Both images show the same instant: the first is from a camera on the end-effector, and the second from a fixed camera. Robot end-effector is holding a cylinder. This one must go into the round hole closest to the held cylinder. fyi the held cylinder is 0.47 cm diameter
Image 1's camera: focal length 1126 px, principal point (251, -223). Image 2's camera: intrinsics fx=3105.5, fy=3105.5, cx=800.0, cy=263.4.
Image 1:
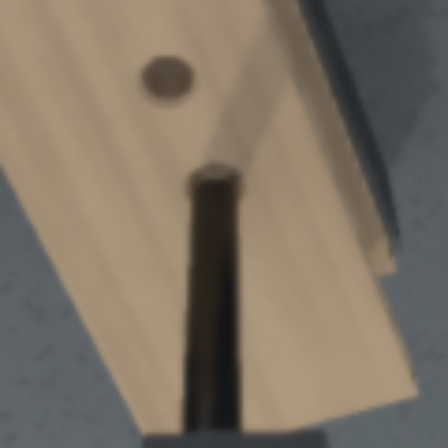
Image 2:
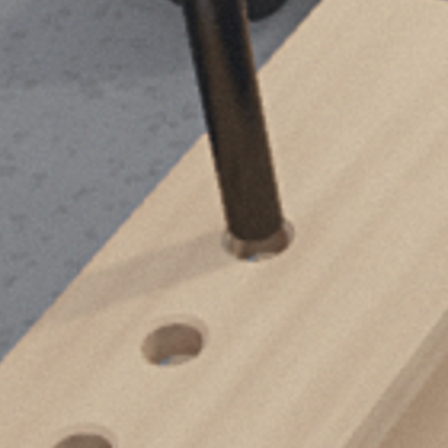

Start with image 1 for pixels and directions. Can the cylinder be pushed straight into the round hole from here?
Yes. It's lined up and straight, so slide it straight in.
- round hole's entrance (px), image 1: (215, 187)
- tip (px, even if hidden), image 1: (214, 195)
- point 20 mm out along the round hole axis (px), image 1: (212, 356)
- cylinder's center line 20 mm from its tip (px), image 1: (212, 368)
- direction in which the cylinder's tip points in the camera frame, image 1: [-0.02, -0.35, 0.94]
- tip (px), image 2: (255, 226)
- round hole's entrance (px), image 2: (258, 236)
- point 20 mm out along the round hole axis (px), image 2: (220, 45)
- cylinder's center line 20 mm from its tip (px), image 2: (218, 34)
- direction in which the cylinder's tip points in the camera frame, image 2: [0.03, 0.74, 0.68]
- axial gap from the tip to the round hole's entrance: 1.2 mm
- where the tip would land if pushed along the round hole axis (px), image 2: (258, 236)
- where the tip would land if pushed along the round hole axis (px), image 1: (215, 187)
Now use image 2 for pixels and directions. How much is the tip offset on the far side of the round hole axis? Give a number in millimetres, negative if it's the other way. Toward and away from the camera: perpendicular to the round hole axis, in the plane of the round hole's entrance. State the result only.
0.0
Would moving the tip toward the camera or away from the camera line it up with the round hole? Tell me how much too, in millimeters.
0.0 mm
